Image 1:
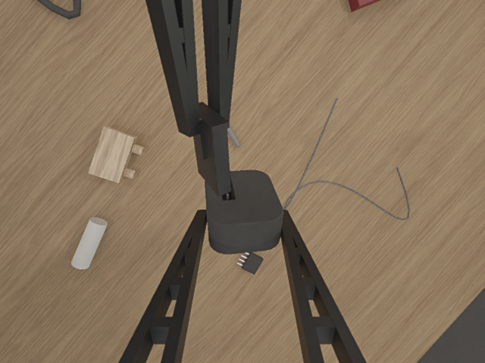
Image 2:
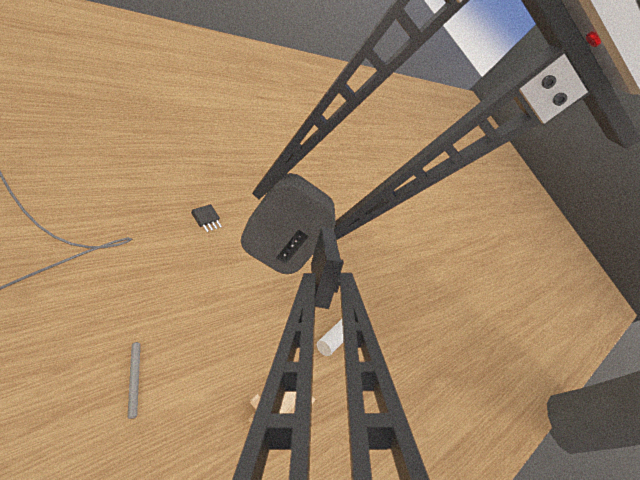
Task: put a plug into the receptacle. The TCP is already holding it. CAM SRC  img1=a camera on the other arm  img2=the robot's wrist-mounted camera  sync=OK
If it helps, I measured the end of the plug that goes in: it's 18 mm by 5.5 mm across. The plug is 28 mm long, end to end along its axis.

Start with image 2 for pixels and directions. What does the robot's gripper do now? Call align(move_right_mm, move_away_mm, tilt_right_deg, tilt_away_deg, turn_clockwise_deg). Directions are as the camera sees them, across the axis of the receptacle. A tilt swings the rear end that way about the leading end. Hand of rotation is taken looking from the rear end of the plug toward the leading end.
align(-12.8, 8.8, -4, 2, 22)

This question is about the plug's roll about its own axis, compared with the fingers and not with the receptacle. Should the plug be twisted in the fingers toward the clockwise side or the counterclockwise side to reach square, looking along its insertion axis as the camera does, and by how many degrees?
the counterclockwise side, 15 degrees

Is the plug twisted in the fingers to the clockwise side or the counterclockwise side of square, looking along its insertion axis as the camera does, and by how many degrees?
the clockwise side, 15 degrees

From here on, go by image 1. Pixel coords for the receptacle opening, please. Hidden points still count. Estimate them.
(227, 188)

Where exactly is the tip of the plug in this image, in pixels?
(213, 181)

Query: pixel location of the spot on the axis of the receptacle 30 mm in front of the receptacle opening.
(226, 125)

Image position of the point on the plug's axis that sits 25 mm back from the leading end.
(207, 121)

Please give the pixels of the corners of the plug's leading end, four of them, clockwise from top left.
(197, 172), (210, 168), (231, 191), (218, 197)

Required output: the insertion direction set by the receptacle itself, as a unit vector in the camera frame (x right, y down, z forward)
[-0.02, 0.83, 0.55]

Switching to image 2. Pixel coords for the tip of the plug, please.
(322, 247)

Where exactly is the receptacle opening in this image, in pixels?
(292, 247)

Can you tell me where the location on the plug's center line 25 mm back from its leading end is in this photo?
(327, 280)

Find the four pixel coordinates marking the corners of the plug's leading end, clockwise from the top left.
(321, 226), (334, 228), (323, 266), (310, 264)

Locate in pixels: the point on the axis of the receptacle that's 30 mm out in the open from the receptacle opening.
(285, 285)

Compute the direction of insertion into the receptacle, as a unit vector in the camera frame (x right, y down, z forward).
[0.01, -0.47, 0.88]

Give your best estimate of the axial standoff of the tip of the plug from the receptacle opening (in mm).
13.2 mm

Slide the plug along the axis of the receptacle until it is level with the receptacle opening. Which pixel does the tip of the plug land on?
(322, 232)

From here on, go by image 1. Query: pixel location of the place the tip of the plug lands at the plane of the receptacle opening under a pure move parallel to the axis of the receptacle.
(215, 208)

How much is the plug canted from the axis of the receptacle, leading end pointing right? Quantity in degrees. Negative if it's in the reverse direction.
3

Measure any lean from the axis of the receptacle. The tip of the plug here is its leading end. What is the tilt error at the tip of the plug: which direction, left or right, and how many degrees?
Right, 3°

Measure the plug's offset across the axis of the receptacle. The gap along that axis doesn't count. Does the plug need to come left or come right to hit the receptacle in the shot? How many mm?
Right, 5.3 mm

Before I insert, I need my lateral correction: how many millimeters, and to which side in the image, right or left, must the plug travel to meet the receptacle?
5.3 mm, right
